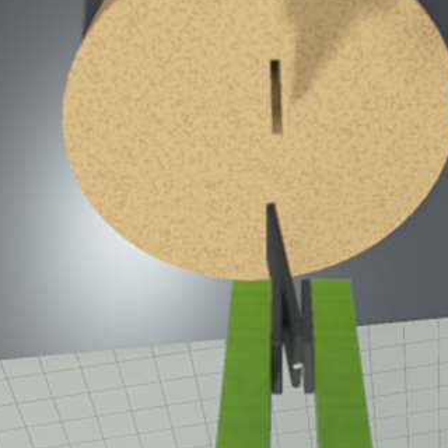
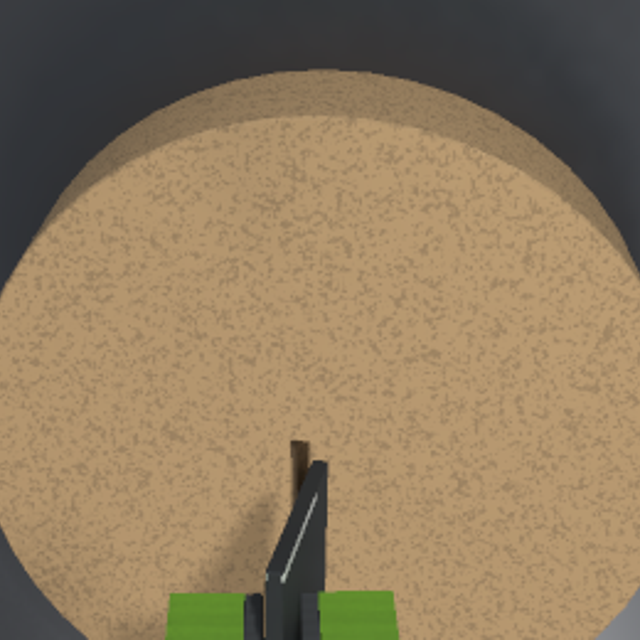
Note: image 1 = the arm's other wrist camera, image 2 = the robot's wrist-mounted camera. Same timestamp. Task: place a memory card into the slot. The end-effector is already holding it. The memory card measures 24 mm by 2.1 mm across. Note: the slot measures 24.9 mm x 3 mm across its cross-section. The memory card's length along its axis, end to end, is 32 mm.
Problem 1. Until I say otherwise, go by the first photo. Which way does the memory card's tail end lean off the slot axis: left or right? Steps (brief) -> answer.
Leading end at (270, 231)
30 mm back along its center line: (296, 353)
If it were straight, that would be at (279, 335)
The difference has a component of 14.4 px right
At about 4.73 px/mm, that's 14.4 / 4.73 = 3.0 mm
Its tail end leans asin(3.0 / 30) = 6° that way, so its leading end points left
=> right
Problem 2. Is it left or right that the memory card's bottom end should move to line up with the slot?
right
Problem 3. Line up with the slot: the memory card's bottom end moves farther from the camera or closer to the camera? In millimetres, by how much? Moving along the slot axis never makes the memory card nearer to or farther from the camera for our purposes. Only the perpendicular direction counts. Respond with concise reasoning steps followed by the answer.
The first photo: leading end at (270, 231), slot at (276, 98)
The second photo: leading end at (318, 546), slot at (300, 506)
Let g be the gap along the axis, d the offset away from the first photo's camera, and s the offset to the right in the first photo
s ≈ -5.8 mm
In the first photo it looks 32.7 mm out along the axis: 0.52 g + 0.85 d + 0.03 s = 32.7
In the second photo it looks 4.9 mm out along the axis: 0.62 g - 0.78 d + 0.12 s = 4.9
Solving: g = 32.6 mm, d = 18.7 mm
=> 18.7 mm closer
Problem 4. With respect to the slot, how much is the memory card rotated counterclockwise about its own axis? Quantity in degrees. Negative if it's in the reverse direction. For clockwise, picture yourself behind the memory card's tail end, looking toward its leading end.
-1
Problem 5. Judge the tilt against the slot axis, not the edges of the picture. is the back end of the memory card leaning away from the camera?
yes
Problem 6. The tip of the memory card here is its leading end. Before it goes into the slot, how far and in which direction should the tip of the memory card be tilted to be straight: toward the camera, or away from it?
15° away from the camera
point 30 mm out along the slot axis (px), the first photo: (285, 161)
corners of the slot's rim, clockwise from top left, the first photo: (269, 60), (280, 59), (282, 133), (272, 134)
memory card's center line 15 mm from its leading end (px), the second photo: (299, 601)
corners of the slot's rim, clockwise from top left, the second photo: (290, 442), (308, 442), (310, 568), (293, 567)
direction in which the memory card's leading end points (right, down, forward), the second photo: [0.20, -0.04, 0.98]
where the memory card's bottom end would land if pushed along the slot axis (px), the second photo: (327, 408)
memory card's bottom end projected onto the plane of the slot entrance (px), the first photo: (263, 153)
